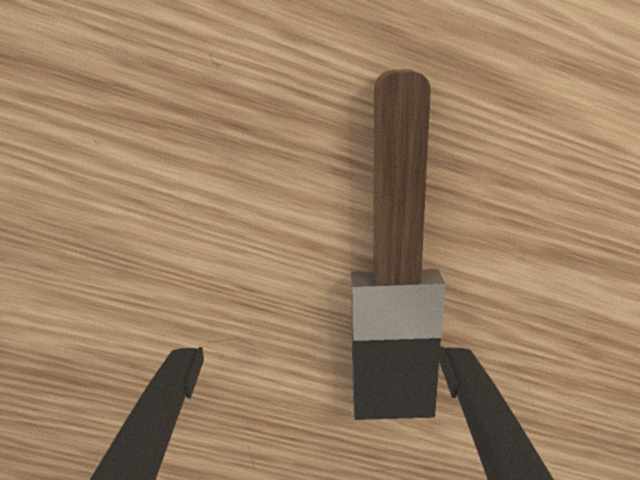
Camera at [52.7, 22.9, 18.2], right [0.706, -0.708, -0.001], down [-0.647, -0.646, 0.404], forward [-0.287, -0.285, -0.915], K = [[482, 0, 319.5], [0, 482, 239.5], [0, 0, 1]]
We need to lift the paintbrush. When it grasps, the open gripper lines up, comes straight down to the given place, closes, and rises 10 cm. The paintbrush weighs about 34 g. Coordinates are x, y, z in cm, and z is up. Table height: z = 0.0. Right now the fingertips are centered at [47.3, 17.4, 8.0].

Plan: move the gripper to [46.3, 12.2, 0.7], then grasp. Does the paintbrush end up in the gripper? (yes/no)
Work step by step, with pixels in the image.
Open fingertips: [319, 332] and [459, 332]
Their height above the table: 0.7 cm
Way in: clear.
The fingers overlap it by 0.6 cm from their tips.
Width at the pads: 3.6 cm
Once gripped, the pads press on it head-on.
Weight: about 34 g
Center of mass: [396, 288], 2.1 cm horizontally from the middle of where it's gripped
The pads can hold that.
Answer: yes

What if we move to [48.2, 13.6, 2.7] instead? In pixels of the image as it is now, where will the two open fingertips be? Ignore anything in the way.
[329, 311] and [491, 311]
